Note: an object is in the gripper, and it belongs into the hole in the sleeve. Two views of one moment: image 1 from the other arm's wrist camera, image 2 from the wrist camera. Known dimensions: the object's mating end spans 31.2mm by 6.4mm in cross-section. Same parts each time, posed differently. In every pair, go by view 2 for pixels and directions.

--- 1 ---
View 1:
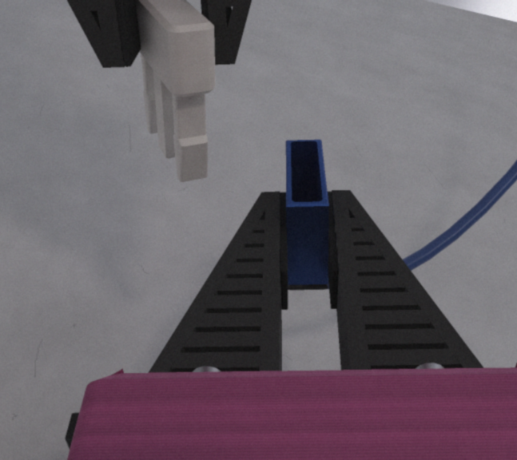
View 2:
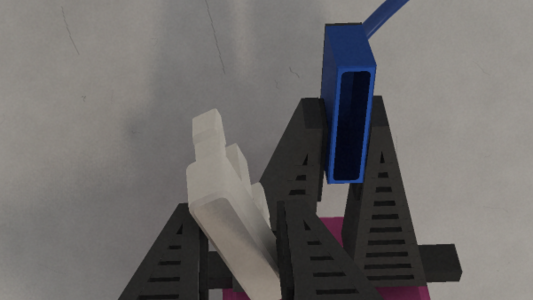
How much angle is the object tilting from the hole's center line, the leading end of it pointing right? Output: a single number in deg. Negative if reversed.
-3

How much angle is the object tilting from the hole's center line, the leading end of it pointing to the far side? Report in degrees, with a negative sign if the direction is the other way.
-3

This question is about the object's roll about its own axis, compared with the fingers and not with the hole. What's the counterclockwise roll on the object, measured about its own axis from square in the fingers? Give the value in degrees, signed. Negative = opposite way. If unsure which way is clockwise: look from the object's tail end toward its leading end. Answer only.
24

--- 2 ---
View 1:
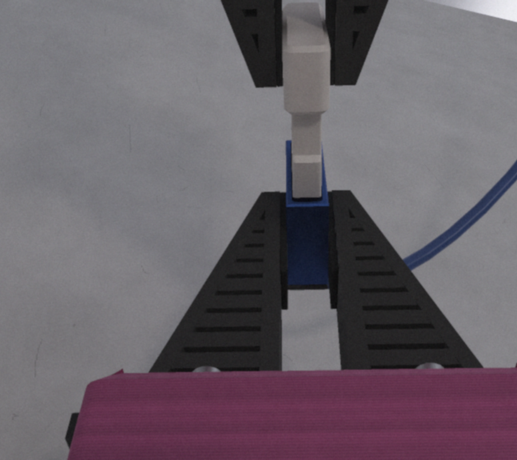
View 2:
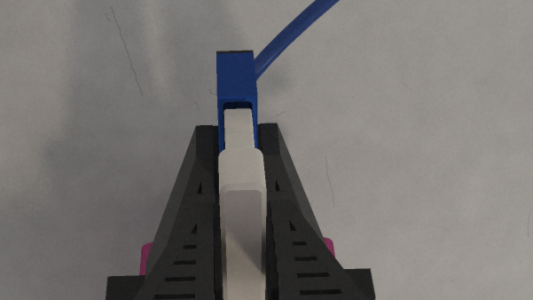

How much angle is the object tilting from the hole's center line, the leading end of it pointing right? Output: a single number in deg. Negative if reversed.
0

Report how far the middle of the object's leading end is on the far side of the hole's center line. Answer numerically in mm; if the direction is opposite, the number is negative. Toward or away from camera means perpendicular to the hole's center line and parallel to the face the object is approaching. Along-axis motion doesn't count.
0

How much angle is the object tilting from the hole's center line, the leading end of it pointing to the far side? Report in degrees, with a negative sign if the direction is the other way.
0

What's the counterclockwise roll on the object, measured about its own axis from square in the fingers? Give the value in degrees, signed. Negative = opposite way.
0

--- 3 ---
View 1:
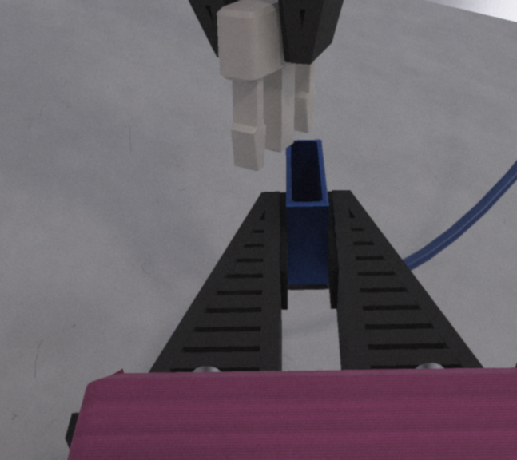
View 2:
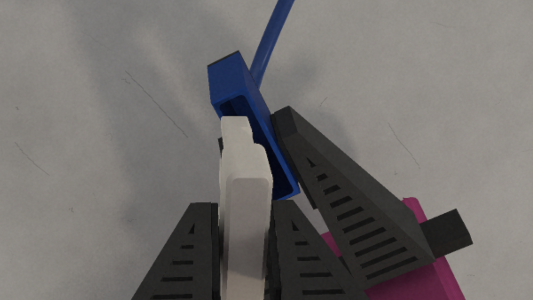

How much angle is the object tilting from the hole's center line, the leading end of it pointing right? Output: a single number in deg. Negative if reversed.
-1

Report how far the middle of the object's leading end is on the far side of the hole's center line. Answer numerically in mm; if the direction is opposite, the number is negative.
1

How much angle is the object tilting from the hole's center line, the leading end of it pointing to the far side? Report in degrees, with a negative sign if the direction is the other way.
2

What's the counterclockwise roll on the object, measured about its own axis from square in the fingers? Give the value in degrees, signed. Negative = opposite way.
-4

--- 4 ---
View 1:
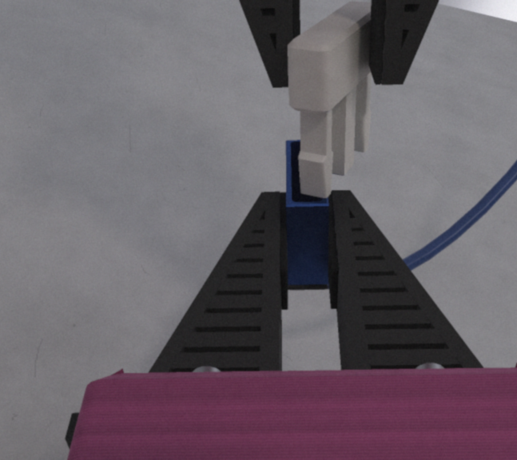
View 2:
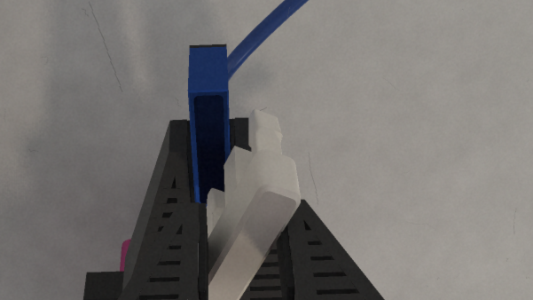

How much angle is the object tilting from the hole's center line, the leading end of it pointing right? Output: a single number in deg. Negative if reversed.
0

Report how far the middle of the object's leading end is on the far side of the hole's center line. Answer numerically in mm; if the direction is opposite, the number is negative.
2

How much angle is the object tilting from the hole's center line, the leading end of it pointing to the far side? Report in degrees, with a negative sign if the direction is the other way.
0

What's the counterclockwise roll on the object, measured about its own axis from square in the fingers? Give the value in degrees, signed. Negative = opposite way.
-25

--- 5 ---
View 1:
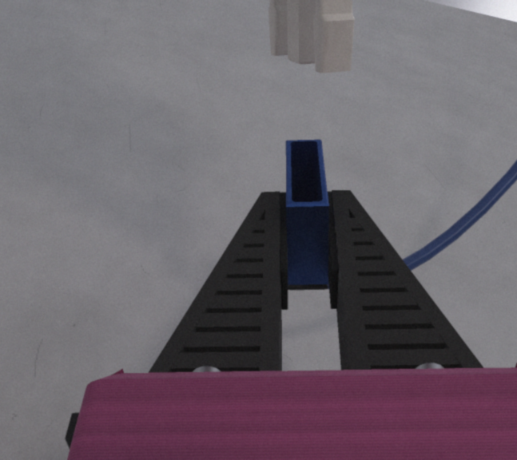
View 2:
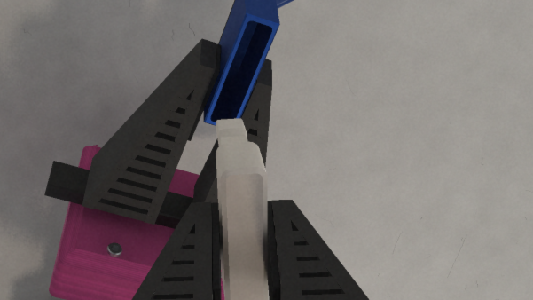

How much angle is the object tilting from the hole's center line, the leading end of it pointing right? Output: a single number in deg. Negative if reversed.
-4

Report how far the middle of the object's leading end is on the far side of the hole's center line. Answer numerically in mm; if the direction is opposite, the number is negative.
10

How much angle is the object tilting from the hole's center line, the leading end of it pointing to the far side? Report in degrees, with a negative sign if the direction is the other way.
9

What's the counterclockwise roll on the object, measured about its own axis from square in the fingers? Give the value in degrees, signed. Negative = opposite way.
0

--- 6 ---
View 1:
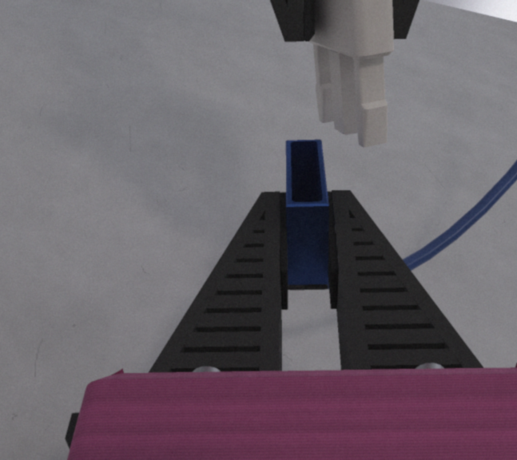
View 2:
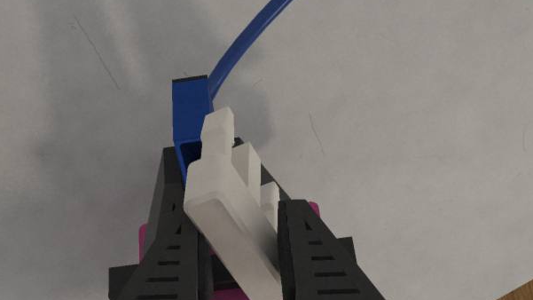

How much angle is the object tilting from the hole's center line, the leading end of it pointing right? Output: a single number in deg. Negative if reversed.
5

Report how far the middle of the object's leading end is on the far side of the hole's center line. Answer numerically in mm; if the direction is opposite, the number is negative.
-14

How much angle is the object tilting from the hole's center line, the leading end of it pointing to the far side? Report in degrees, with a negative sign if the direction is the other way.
7

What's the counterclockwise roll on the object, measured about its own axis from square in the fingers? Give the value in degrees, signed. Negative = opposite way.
26
